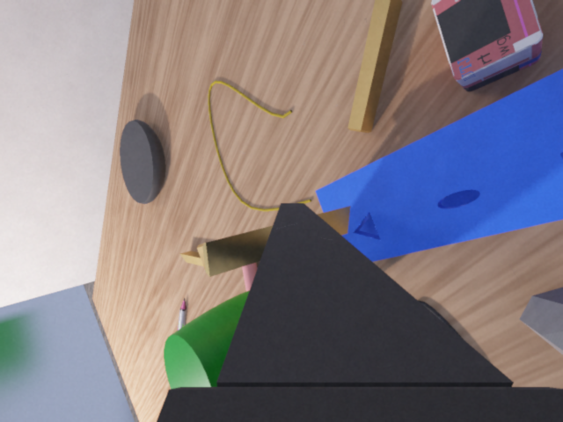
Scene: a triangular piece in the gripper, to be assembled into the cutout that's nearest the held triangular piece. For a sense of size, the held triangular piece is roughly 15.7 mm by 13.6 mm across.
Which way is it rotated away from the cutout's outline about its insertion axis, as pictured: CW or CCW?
CW

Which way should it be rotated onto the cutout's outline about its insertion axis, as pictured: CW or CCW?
CCW

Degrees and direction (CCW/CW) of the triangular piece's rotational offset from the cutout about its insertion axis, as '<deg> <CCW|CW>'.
36 CW

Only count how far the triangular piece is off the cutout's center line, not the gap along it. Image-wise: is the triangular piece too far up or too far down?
Too far up

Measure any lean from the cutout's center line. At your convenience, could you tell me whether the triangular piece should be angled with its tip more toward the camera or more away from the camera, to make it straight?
Away

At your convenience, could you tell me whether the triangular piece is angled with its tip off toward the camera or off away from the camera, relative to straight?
Toward

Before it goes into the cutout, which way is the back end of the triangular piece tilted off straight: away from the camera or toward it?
The back end is tilted 19° away from the camera.
